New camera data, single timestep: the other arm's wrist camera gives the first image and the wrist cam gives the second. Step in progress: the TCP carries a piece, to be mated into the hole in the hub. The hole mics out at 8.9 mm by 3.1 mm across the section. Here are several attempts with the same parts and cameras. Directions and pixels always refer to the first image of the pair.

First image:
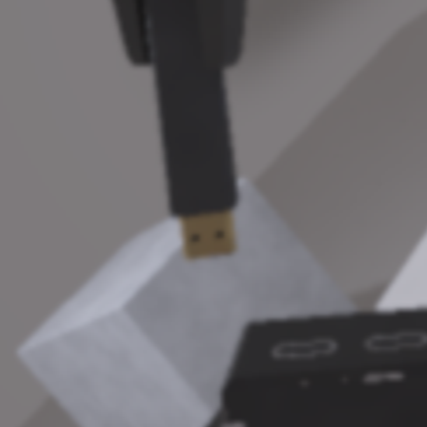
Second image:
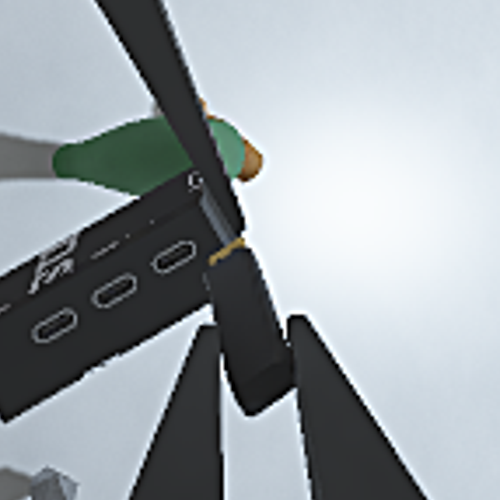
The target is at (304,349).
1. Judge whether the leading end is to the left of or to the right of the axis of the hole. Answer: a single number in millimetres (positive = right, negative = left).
-13.5

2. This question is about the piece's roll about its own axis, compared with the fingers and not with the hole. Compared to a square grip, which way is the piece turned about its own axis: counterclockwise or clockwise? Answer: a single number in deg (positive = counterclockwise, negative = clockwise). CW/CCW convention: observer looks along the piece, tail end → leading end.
28

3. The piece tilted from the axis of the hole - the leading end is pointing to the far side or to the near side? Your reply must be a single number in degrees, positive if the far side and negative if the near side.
-2

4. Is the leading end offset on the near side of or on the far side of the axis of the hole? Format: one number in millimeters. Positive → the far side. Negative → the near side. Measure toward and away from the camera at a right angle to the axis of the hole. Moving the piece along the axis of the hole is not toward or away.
-0.3

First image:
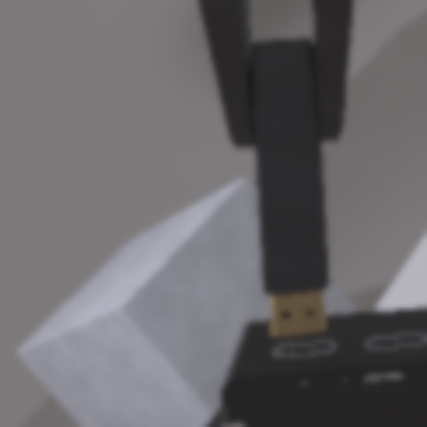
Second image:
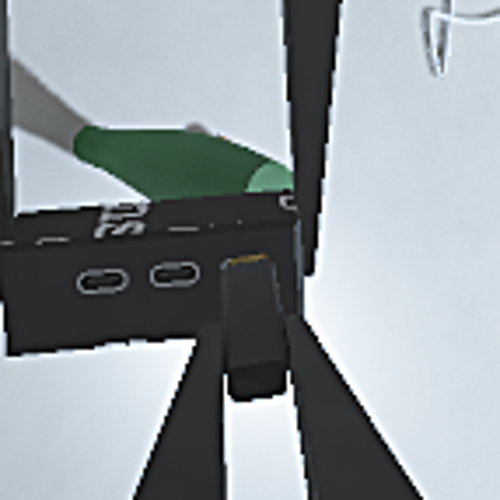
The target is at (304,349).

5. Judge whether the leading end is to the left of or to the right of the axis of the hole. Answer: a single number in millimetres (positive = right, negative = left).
-0.7

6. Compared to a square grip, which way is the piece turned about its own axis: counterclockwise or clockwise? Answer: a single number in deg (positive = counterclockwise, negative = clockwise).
5

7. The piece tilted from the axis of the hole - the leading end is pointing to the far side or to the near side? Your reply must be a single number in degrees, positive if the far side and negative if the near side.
0

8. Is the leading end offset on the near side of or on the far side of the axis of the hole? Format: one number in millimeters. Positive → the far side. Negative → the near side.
-2.7

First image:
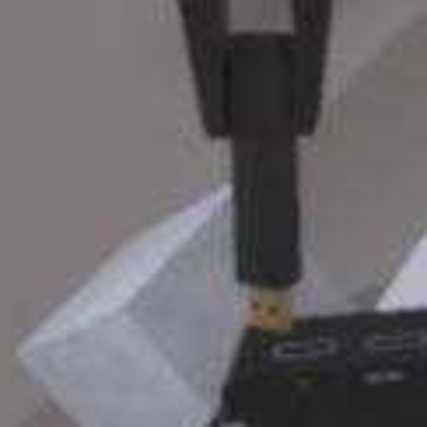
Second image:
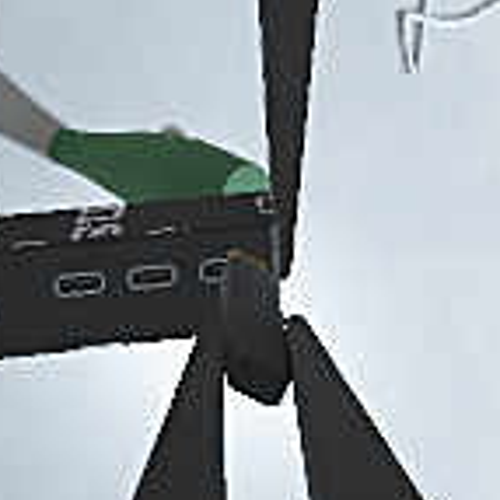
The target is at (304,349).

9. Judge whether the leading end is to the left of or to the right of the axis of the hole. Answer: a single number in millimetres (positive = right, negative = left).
-5.1

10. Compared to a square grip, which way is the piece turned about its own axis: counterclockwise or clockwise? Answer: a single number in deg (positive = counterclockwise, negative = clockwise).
-32

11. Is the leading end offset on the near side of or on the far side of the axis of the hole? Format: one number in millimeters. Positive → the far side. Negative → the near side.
-2.5
